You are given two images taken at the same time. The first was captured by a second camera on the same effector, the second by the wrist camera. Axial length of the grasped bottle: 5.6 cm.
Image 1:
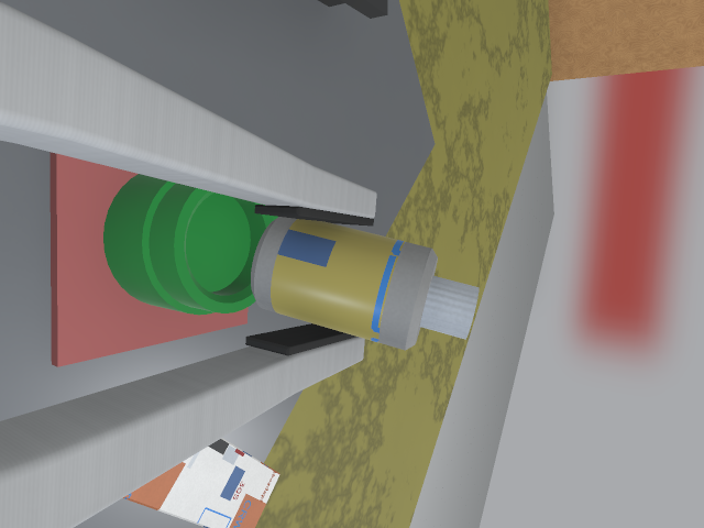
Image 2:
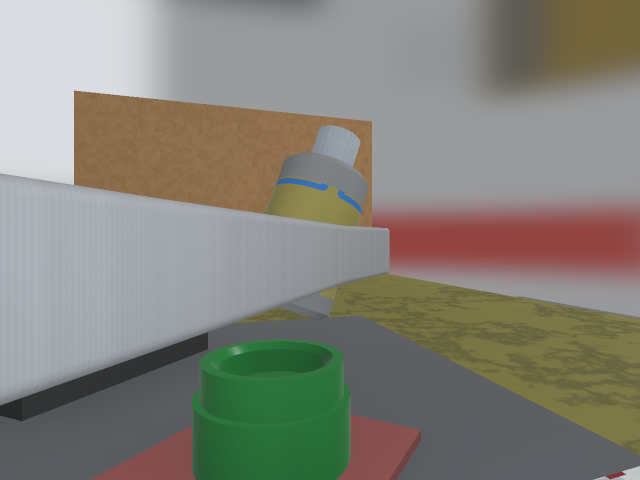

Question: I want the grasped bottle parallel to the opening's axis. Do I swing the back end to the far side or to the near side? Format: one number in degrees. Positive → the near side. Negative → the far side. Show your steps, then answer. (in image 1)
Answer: If it were straight, the grasped bottle would be seen about 48° from end-on
It's seen about 68° from end-on
Its back end leans 68 - 48 = 20° to the far side, so its leading end points to the near side
Answer: 20

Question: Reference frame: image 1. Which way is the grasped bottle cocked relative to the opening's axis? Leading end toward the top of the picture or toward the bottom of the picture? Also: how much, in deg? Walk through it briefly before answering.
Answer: Leading end at (271, 259)
50 mm back along its center line: (447, 306)
If it were straight, that would be at (440, 279)
The difference has a component of 28.9 px toward the bottom of the picture
At about 4.14 px/mm, that's 28.9 / 4.14 = 7.0 mm
Its back end leans asin(7.0 / 50) = 8° that way, so its leading end points toward the top of the picture
Answer: 8 degrees up

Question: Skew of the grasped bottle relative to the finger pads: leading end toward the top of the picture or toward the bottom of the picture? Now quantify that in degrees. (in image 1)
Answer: 9 degrees up
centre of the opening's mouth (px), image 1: (235, 243)
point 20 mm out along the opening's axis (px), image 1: (287, 249)
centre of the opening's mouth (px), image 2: (273, 356)
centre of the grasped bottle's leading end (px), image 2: (281, 308)
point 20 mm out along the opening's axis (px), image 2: (273, 288)
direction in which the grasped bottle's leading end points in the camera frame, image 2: [-0.30, 0.93, -0.20]
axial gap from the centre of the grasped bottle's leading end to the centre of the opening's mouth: 14.6 mm
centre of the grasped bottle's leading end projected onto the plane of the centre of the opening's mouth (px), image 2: (281, 358)
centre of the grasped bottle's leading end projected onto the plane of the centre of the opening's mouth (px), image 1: (234, 254)

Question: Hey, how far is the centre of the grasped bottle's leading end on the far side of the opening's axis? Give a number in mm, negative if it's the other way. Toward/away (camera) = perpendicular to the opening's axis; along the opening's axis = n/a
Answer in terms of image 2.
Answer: -2.1

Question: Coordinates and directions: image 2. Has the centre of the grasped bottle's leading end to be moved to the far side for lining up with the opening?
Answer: yes

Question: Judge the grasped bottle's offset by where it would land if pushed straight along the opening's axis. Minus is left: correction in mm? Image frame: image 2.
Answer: -2.5 mm
